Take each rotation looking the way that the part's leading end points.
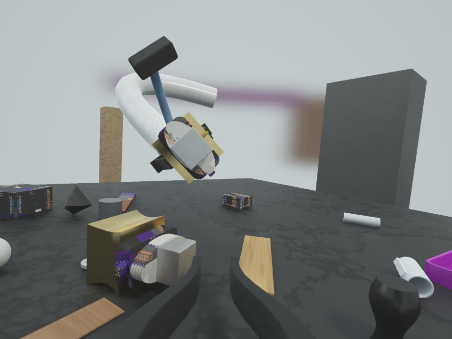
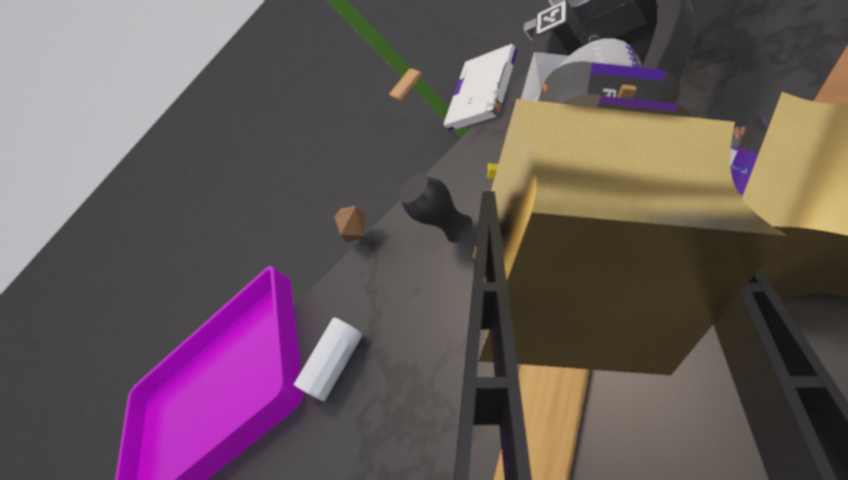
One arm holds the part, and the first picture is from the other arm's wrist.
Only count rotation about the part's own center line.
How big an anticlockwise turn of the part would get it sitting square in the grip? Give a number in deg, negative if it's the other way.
6
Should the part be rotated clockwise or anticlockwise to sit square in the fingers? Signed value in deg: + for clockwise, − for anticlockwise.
-6
